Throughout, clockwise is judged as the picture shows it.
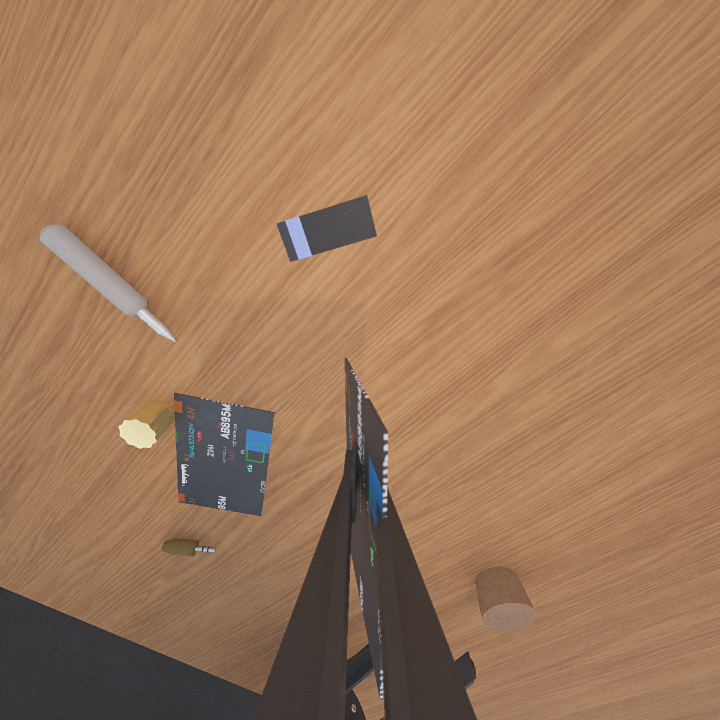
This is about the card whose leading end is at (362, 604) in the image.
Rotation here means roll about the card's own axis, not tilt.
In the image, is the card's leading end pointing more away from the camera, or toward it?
away

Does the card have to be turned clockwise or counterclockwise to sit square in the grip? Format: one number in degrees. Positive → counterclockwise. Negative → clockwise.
-12

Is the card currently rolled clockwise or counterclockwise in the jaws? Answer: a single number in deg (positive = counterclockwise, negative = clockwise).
12
